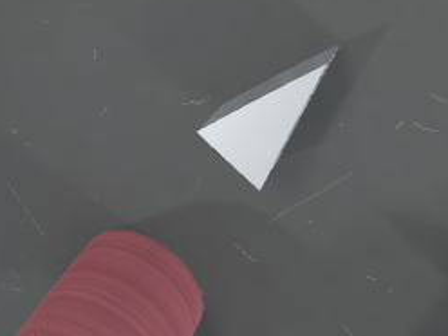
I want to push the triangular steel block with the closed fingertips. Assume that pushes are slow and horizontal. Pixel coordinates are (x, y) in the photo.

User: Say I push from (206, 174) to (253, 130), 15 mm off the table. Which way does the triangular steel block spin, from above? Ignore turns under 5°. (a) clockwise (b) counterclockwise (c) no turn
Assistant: c
